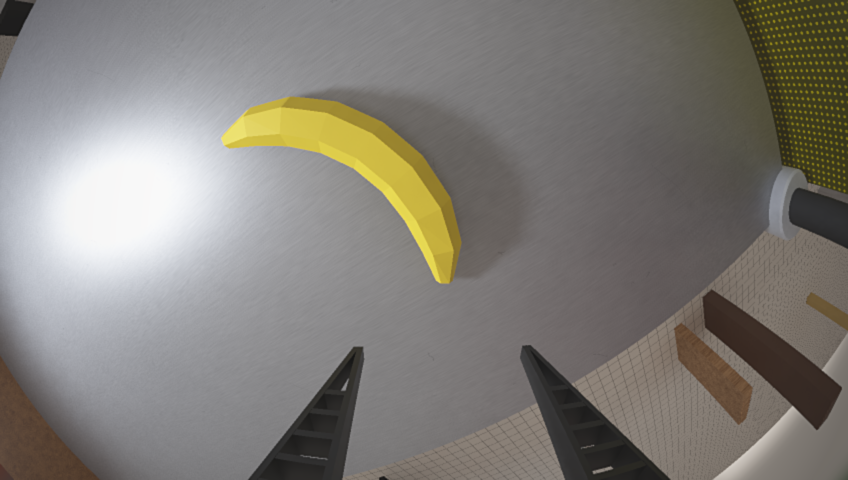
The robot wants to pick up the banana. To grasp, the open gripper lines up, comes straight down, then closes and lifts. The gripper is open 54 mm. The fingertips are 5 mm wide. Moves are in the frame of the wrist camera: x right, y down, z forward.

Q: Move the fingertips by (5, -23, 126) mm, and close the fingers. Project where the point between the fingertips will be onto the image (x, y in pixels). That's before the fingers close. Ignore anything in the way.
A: (440, 261)

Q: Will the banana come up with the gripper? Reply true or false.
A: false
